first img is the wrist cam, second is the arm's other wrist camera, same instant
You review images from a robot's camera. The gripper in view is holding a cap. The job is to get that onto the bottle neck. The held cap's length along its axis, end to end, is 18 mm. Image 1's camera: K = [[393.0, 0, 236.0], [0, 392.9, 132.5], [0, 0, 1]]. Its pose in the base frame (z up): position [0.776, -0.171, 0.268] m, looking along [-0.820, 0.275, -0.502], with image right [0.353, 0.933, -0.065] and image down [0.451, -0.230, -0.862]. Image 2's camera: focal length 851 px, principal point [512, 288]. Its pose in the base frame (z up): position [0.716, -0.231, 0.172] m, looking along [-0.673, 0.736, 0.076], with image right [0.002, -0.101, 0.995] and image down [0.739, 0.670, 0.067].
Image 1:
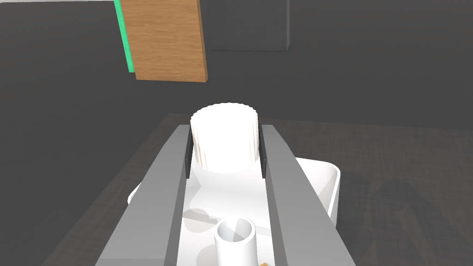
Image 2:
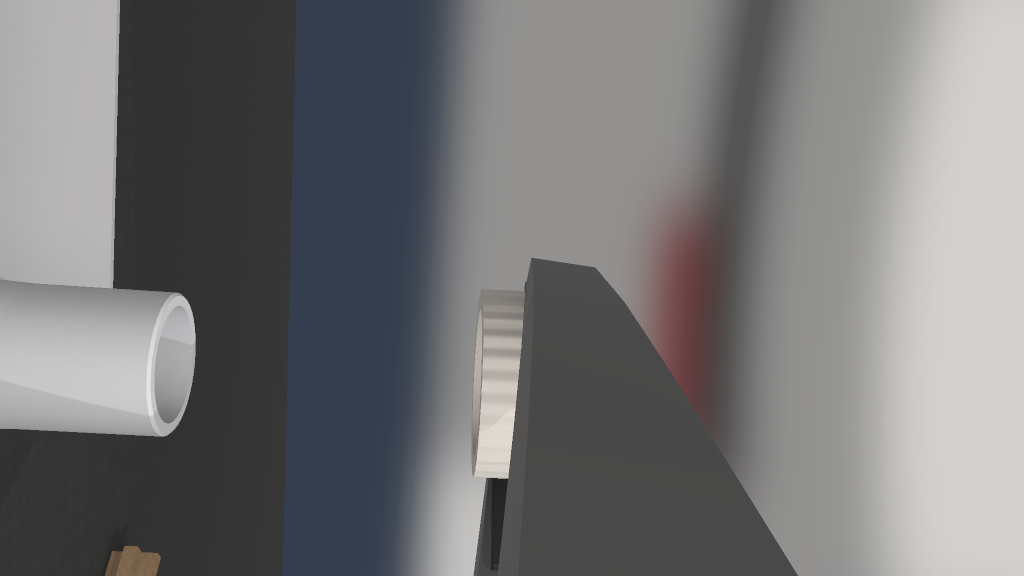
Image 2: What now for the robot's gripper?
It's lined up and straight, so push it straight on.
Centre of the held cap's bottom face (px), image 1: [227, 154]
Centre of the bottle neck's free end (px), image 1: [234, 229]
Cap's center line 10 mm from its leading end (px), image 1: [225, 134]
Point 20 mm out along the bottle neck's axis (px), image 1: [231, 196]
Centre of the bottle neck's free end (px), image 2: [174, 364]
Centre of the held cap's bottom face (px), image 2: [477, 381]
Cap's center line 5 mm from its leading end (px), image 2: [511, 383]
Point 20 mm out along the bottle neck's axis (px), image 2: [318, 372]
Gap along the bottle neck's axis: 42.6 mm
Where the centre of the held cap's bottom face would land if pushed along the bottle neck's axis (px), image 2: [174, 364]
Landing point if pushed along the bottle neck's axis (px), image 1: [234, 229]
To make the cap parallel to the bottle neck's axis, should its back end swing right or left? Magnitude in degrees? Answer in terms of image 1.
Right, 0.6 deg
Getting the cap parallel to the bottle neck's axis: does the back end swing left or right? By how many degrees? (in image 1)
Right, 0.6 deg
